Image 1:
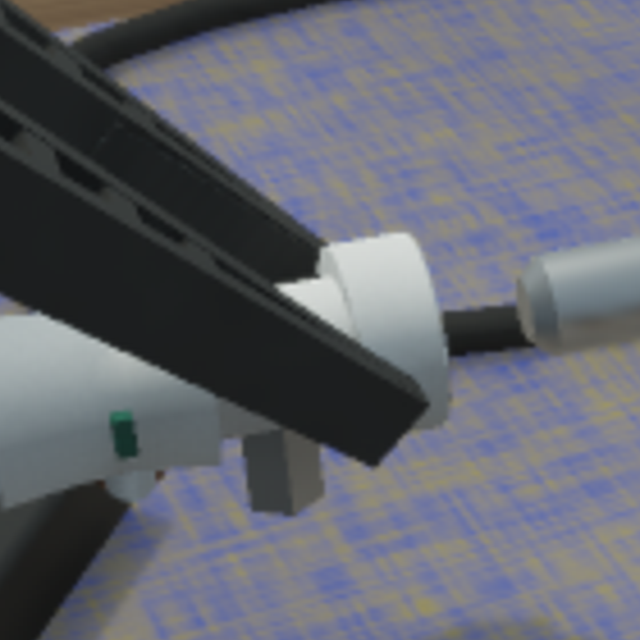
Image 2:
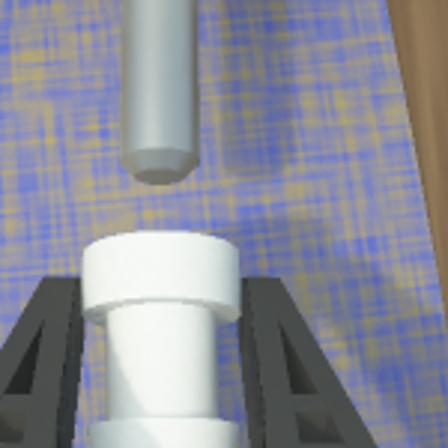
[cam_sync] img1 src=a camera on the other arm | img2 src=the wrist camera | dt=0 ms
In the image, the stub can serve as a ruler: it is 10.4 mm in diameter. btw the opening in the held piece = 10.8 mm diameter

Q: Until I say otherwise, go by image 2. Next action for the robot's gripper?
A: It's lined up and straight, so push it straight on.
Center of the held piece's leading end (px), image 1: [425, 329]
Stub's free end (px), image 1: [524, 309]
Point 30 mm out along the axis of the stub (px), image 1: [220, 367]
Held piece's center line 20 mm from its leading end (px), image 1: [219, 368]
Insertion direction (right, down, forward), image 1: [0.91, -0.20, 0.36]
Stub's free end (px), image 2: [159, 176]
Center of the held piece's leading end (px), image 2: [161, 253]
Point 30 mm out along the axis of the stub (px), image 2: [160, 411]
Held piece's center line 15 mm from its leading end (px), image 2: [162, 371]
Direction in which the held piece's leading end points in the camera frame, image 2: [-0.02, -0.92, 0.39]
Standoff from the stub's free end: 0.0101 m
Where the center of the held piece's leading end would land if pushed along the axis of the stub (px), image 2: [160, 176]
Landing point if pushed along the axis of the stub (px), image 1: [524, 310]
